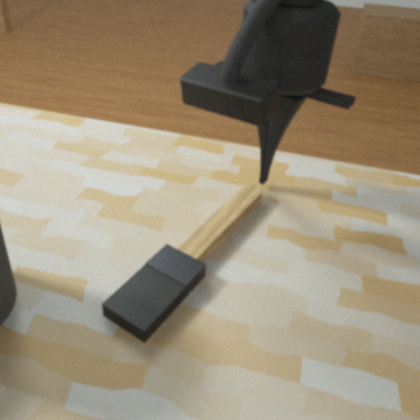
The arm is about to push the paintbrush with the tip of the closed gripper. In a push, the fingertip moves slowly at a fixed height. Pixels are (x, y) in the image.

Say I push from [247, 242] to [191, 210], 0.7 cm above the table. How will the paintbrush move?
It slides, and turns counterclockwise by about 25° (seen from above).

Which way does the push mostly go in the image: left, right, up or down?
left
